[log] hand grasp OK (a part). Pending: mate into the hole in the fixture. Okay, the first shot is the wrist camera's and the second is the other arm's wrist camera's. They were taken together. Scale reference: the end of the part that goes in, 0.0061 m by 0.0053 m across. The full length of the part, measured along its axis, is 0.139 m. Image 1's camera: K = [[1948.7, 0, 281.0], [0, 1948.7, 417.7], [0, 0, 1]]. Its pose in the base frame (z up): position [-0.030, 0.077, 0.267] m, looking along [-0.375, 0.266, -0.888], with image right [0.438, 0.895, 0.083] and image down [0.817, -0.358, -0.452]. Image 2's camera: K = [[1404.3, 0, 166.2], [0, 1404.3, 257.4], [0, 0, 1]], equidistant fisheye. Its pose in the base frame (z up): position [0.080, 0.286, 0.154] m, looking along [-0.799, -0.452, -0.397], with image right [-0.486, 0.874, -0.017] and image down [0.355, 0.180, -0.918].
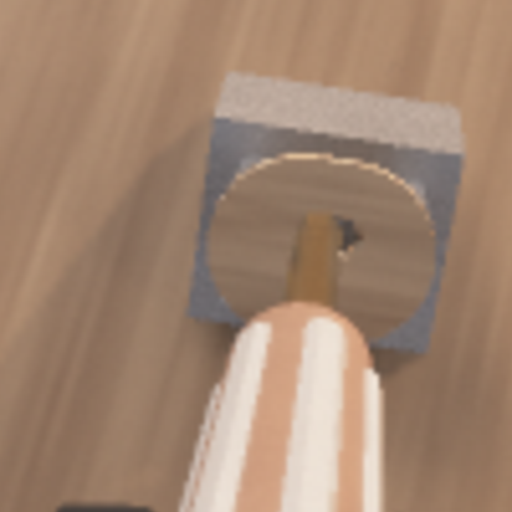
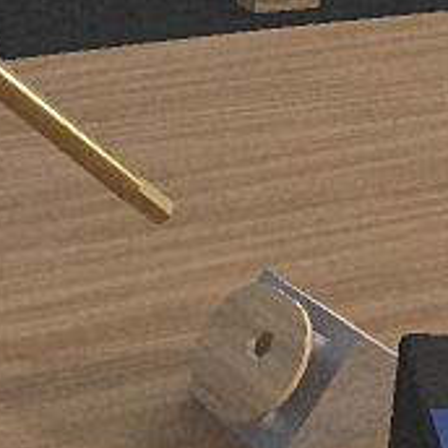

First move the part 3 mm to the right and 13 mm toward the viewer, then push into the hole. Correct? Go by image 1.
No. That move goes the wrong way. Tilt the part's tail end 6° away from the viewer, pivoting on its leading end. Turn it 7° clockwise, as seen from its tail end. Shift the part 3 mm to the right and 13 mm away from the viewer. Then guide it straight in.
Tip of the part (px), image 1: (319, 230)
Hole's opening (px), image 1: (338, 237)
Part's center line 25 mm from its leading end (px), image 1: (313, 275)
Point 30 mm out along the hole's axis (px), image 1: (333, 307)
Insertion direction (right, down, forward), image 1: [0.05, -0.40, 0.91]
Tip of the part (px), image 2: (164, 214)
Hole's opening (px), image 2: (259, 343)
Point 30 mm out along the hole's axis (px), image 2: (159, 285)
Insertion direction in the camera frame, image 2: [0.70, 0.42, 0.57]
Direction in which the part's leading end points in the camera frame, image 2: [0.65, 0.51, 0.56]
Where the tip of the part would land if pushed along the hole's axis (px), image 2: (282, 287)
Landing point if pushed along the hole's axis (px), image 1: (326, 154)
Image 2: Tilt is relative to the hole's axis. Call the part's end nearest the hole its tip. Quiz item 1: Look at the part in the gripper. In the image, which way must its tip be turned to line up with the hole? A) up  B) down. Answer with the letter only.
A
